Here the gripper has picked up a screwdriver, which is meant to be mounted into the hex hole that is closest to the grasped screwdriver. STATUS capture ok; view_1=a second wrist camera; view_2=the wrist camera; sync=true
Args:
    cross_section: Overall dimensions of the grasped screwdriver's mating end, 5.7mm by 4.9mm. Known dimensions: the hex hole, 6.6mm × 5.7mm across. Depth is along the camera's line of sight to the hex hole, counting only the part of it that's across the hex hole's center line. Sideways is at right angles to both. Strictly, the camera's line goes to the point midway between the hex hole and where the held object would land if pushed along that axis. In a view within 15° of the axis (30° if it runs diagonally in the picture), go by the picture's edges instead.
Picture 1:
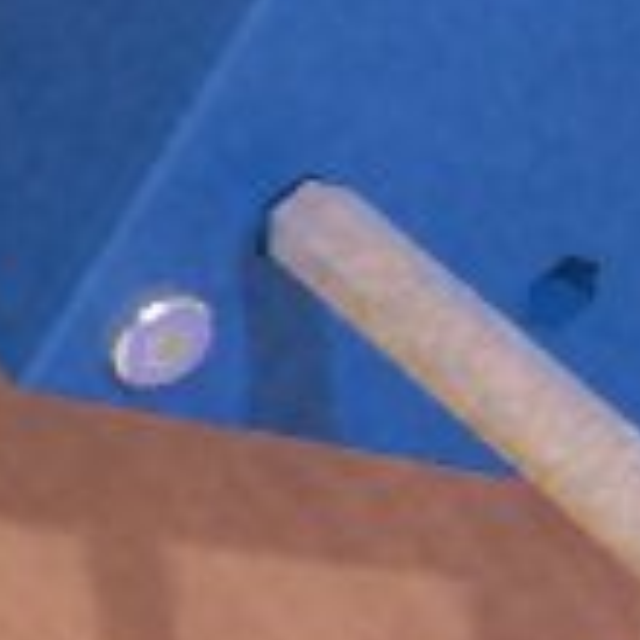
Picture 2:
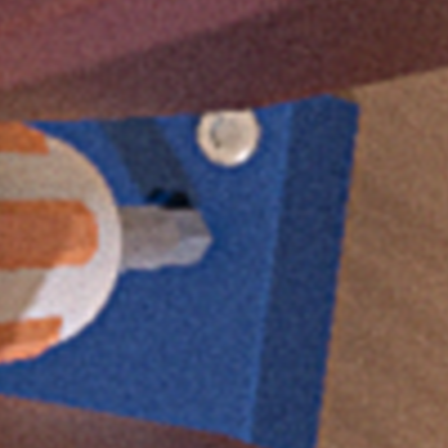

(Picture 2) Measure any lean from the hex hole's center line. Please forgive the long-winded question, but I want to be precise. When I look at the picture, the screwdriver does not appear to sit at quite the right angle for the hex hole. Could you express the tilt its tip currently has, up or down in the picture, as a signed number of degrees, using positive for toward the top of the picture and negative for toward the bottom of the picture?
+2.0°
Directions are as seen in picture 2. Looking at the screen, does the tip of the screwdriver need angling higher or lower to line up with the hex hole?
Lower
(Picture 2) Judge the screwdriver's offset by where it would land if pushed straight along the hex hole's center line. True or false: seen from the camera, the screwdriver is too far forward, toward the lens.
True
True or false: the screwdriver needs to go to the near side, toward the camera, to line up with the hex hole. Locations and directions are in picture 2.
False
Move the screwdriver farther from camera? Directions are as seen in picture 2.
Yes
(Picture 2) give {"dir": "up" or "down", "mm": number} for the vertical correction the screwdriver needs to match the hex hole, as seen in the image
{"dir": "up", "mm": 1.5}
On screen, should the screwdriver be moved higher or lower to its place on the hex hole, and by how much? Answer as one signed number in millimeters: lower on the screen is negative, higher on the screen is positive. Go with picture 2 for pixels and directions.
+1.5 mm
